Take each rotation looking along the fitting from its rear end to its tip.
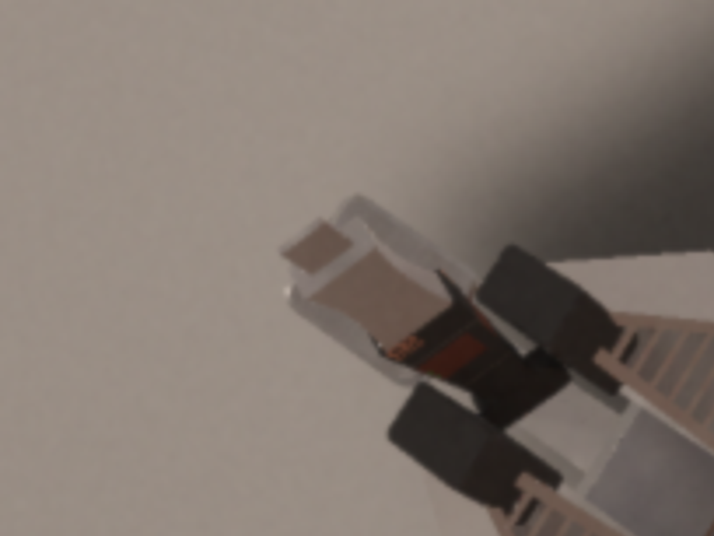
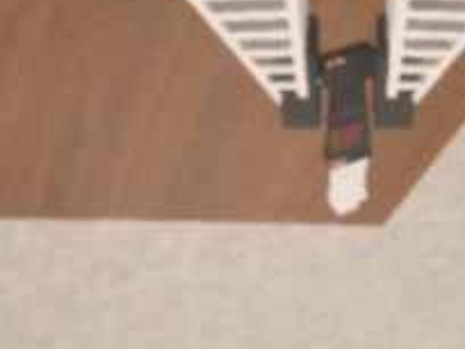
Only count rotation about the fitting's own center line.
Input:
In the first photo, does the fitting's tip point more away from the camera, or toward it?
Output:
Toward

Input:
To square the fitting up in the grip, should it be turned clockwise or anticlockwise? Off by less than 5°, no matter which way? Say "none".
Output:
Clockwise

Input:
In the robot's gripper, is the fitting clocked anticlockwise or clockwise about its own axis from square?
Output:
Anticlockwise
